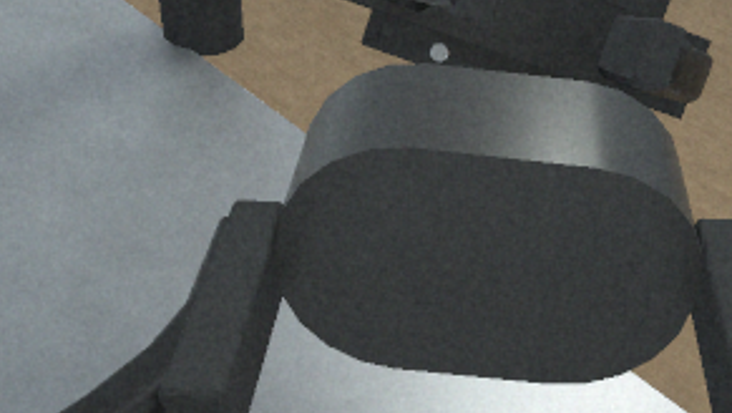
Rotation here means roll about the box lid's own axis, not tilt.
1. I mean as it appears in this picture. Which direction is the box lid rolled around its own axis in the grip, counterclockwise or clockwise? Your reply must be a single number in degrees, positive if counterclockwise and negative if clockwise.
-4.8
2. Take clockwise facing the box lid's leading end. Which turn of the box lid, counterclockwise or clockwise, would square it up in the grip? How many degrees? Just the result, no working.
clockwise, 4.8°
